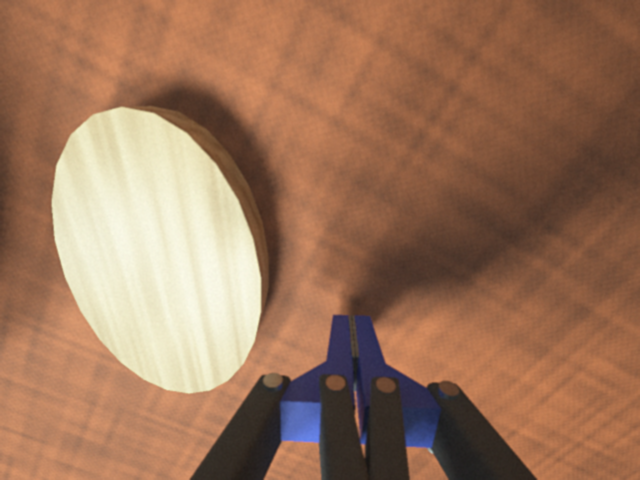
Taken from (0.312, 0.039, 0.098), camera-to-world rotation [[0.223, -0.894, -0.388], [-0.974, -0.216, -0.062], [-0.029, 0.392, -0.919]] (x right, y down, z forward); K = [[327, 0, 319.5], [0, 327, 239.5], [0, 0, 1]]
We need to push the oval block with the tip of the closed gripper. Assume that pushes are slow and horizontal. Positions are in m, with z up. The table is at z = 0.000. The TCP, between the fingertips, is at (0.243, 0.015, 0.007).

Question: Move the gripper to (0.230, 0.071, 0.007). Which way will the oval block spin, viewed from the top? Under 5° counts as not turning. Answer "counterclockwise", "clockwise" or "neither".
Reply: clockwise
